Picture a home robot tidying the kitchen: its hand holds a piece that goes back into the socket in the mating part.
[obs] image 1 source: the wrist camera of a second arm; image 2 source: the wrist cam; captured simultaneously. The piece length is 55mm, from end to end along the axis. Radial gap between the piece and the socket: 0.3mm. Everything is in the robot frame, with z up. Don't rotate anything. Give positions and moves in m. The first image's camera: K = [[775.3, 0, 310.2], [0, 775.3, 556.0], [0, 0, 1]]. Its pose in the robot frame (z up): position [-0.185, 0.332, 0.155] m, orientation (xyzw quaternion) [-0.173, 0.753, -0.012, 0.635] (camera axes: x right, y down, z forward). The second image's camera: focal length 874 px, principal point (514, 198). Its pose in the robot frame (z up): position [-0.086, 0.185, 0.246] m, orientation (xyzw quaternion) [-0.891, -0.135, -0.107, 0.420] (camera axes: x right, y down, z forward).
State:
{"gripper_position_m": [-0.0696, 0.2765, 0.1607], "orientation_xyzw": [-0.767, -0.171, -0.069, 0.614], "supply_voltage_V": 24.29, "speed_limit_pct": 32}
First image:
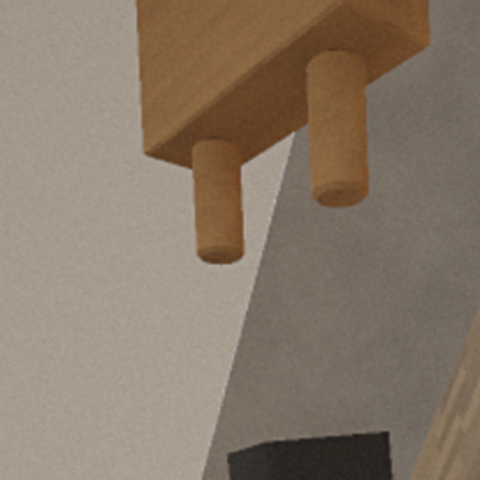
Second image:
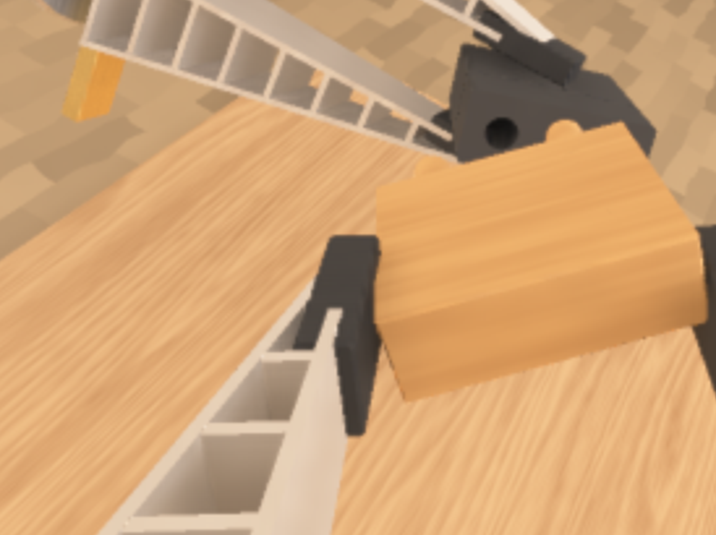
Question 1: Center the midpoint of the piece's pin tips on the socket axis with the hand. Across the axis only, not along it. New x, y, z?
[-0.0530, 0.2781, 0.1581]
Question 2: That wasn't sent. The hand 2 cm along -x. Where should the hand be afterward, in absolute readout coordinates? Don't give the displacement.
[-0.0896, 0.2765, 0.1607]
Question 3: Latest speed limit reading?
32%
